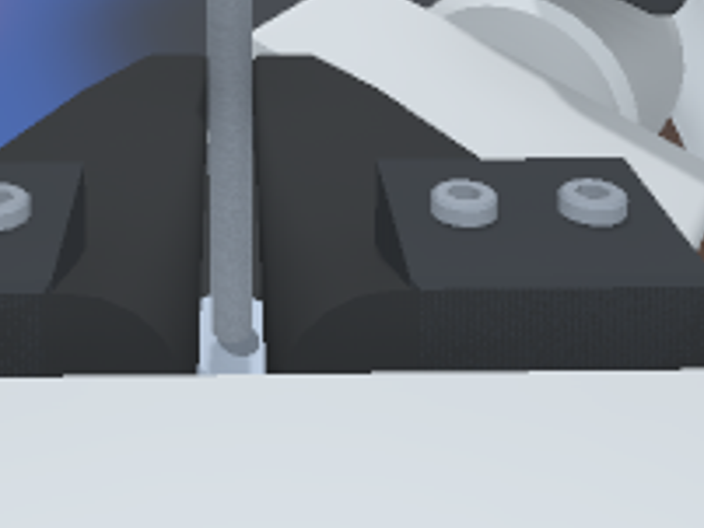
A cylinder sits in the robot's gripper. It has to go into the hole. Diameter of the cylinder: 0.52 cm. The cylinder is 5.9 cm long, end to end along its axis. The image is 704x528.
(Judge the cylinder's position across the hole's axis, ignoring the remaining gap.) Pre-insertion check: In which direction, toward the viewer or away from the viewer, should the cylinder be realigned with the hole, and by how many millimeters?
Away from the viewer, 1.2 mm
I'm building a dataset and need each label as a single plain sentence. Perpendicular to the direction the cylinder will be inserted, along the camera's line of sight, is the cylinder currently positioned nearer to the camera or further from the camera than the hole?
It is positioned nearer to the camera.
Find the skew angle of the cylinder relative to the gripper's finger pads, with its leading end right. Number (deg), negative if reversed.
0
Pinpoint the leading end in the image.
(231, 327)
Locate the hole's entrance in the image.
(238, 338)
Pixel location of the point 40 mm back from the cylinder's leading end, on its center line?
(230, 76)
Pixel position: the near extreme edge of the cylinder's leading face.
(226, 343)
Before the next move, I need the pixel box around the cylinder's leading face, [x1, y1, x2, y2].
[211, 312, 251, 343]
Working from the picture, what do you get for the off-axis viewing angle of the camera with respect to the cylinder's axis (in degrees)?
43°
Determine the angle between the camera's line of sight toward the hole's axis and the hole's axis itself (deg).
43°
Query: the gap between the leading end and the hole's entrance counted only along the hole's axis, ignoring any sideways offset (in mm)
2.6 mm
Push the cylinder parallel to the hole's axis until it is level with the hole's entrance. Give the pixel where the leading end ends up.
(226, 341)
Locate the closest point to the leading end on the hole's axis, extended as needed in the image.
(243, 324)
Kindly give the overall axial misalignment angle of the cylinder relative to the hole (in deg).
14°
